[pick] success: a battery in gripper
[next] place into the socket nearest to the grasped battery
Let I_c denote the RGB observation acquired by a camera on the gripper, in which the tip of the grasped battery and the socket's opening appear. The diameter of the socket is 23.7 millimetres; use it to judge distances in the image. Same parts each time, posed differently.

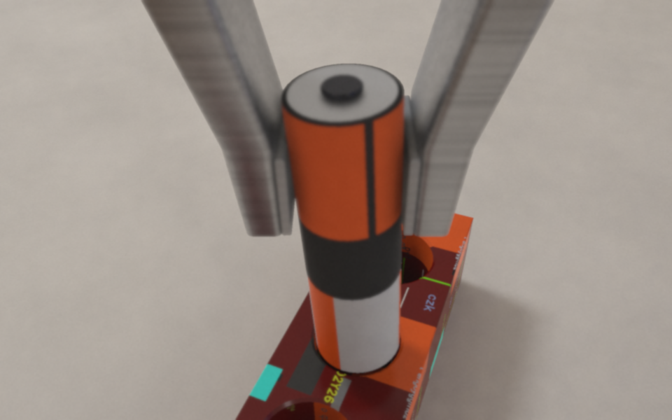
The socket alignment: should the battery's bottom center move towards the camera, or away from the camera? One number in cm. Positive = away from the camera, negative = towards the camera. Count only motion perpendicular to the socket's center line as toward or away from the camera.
0.66
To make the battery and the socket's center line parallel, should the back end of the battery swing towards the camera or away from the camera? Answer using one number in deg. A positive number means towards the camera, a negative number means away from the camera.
0
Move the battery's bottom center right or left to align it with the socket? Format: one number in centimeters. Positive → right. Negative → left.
-0.02
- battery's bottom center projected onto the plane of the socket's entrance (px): x=357, y=356

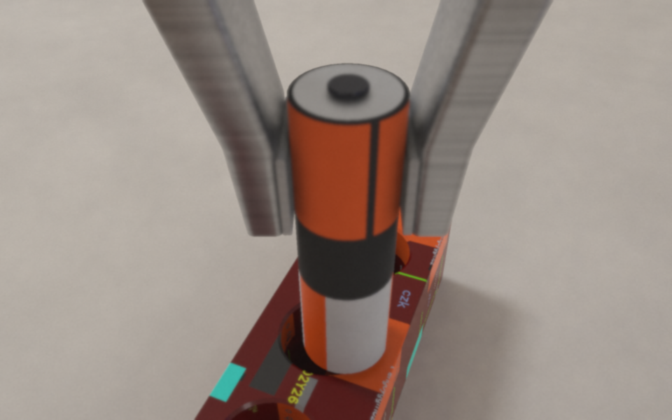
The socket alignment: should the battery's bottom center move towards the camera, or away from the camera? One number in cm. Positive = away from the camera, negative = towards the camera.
0.30
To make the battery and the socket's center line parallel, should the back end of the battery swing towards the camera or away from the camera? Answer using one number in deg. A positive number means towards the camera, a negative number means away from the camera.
0
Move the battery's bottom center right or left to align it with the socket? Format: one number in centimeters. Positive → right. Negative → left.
-0.47
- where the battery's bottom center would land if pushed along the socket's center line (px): x=345, y=342

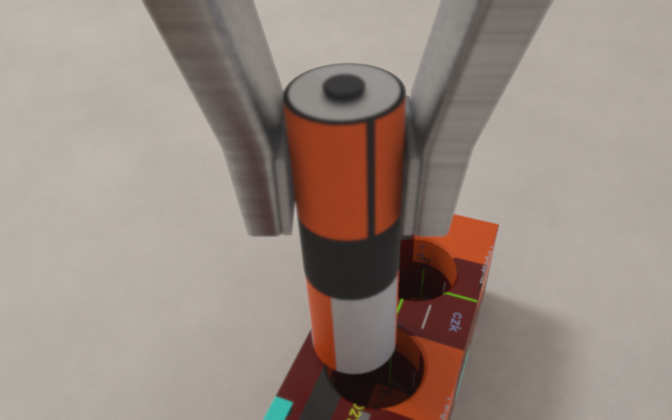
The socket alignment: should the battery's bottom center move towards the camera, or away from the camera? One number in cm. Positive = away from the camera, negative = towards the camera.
-0.67
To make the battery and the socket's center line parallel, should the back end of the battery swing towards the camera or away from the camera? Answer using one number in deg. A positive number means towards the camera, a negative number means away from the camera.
1
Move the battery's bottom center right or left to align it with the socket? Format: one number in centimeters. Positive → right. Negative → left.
0.52
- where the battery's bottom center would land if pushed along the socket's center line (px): x=354, y=338

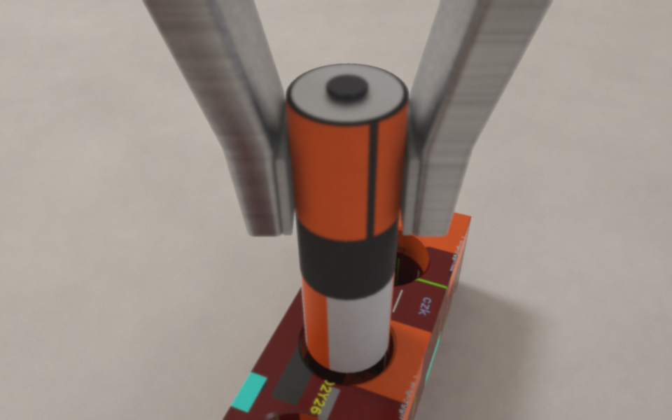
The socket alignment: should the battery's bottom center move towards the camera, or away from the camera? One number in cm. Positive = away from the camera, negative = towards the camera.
0.00
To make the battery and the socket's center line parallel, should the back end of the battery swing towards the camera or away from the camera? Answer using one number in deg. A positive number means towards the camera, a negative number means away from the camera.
0
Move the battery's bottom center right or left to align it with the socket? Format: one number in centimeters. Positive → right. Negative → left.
0.00
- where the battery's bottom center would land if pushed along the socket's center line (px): x=347, y=341
